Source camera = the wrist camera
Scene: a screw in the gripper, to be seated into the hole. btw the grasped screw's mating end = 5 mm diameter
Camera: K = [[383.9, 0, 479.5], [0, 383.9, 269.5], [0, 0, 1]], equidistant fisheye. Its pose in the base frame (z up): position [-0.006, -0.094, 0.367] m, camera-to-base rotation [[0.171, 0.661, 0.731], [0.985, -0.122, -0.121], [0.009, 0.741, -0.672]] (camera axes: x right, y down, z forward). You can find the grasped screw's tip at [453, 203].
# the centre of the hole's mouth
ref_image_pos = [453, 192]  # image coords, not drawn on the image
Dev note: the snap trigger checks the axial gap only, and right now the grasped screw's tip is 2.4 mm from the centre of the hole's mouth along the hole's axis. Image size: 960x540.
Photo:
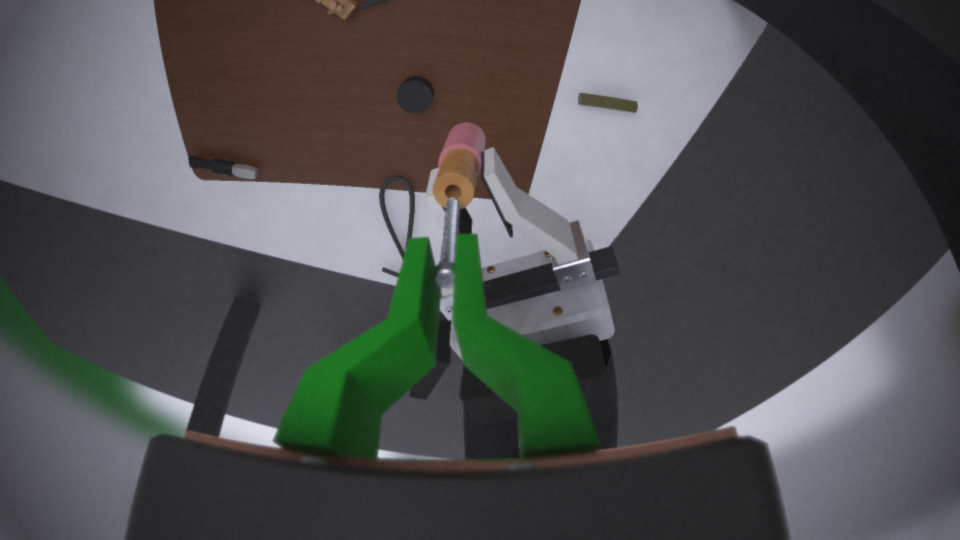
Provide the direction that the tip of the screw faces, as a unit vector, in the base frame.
[0.03, 0.00, -1.00]
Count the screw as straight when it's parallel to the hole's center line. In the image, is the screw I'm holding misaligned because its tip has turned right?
No
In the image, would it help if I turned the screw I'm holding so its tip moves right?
Yes
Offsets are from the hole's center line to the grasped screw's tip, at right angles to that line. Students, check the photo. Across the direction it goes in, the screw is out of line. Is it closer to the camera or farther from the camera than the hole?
Farther
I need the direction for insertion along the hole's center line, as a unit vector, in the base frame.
[0.15, 0.04, -0.99]
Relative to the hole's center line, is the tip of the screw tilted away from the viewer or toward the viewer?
toward
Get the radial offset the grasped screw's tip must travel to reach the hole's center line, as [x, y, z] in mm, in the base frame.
[-3.1, 0.4, -0.5]
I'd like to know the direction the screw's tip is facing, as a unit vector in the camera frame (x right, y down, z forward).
[0.00, -0.72, 0.69]
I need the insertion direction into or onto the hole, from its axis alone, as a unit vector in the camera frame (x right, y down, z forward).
[0.06, -0.64, 0.77]
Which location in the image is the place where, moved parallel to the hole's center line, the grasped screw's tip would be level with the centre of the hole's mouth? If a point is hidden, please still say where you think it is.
[453, 200]
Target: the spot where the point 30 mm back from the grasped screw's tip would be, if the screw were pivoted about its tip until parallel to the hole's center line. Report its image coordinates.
[440, 255]
